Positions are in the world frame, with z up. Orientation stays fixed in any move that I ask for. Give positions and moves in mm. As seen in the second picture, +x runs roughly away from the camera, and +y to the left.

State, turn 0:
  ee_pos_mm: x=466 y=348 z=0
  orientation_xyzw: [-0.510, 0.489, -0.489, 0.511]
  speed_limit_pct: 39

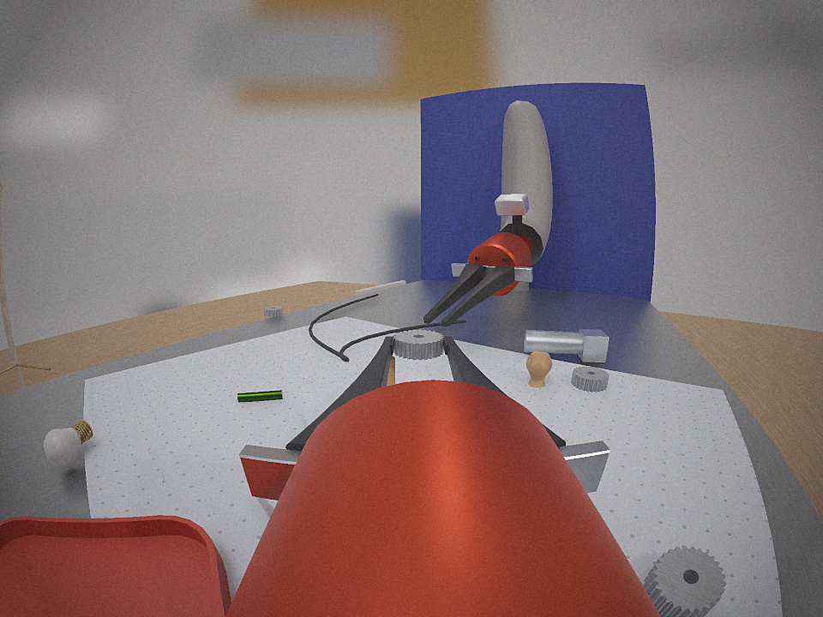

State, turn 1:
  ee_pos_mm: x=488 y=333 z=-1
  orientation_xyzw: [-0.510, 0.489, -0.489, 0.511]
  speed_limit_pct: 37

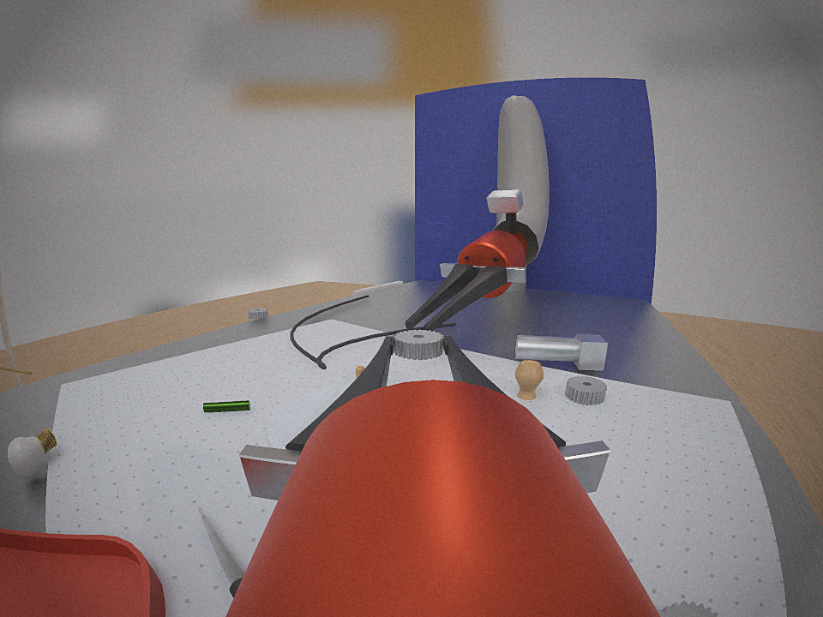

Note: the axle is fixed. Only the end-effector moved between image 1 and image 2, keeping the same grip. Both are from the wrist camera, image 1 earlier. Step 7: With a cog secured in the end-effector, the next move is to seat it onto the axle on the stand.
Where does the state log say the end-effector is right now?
x=488 y=333 z=-1
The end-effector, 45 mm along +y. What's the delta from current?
x=0 y=45 z=0
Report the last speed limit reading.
37%
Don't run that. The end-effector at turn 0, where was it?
x=466 y=348 z=0
